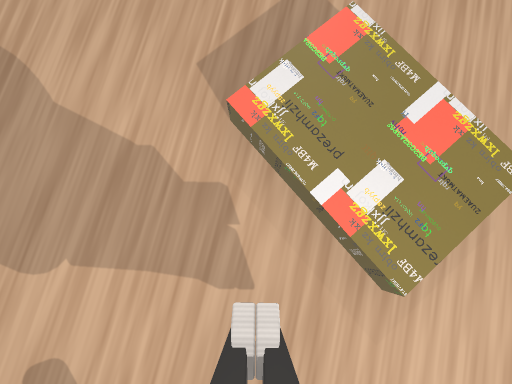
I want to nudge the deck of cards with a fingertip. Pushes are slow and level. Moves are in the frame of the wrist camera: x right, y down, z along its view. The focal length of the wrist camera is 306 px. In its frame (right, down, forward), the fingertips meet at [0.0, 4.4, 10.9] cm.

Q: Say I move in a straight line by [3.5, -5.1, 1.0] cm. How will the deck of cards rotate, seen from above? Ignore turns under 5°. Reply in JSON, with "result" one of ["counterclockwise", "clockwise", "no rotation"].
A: {"result": "no rotation"}

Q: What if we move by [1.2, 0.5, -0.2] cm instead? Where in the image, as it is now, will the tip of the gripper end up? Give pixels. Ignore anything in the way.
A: [289, 331]
